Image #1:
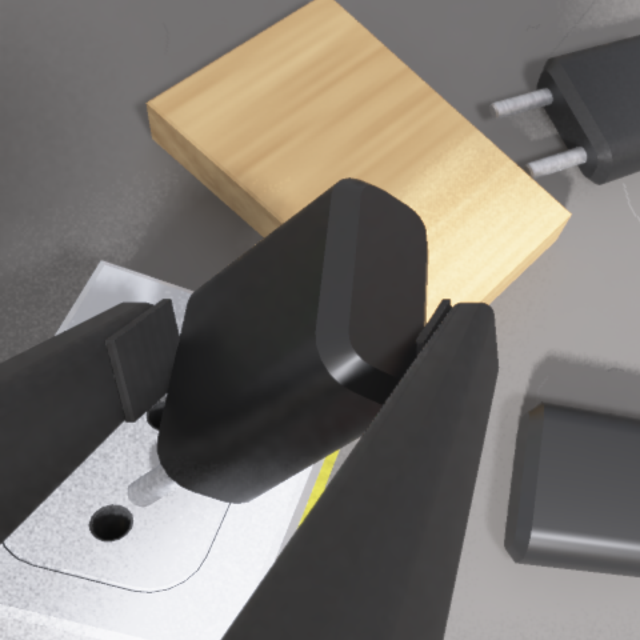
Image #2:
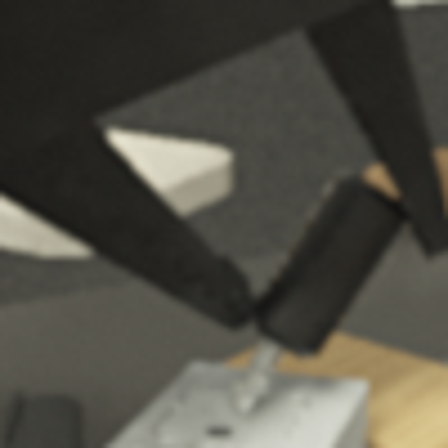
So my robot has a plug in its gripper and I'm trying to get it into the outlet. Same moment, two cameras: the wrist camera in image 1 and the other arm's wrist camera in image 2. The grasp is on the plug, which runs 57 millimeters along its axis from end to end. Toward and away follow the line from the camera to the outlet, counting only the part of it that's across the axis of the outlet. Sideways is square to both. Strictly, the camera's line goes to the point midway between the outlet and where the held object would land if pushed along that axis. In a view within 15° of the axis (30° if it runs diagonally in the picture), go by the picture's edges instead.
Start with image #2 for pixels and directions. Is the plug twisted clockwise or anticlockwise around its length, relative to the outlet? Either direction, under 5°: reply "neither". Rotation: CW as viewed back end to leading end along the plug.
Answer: Anticlockwise
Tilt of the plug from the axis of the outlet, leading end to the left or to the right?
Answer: Left
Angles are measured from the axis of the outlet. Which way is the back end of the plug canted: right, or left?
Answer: It's canted right.
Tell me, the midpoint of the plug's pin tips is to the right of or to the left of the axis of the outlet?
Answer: Right
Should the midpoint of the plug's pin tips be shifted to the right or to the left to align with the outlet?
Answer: Left
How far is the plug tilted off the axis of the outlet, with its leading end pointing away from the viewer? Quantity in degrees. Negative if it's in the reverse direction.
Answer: -8
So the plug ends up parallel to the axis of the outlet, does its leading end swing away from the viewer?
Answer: Yes
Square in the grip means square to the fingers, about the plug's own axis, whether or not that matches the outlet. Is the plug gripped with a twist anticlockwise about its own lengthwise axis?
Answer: Yes
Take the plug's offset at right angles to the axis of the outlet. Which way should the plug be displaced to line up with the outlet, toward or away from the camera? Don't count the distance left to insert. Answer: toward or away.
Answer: toward
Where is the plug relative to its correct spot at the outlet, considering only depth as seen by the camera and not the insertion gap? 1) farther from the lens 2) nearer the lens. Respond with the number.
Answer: 1
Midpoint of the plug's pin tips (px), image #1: (151, 441)
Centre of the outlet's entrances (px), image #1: (139, 467)
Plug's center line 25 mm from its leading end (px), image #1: (247, 376)
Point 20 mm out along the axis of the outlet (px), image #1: (131, 420)
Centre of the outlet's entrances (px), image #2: (232, 416)
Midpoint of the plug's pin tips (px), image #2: (238, 400)
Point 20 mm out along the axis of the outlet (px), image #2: (233, 331)
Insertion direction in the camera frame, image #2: [0.00, 0.92, 0.38]
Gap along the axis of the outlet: 2.6 mm
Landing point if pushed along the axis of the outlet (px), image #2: (238, 410)
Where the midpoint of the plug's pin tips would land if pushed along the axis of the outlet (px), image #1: (152, 446)
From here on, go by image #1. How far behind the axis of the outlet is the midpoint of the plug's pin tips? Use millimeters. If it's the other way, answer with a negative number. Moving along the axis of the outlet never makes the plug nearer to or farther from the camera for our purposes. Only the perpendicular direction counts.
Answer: 3.1
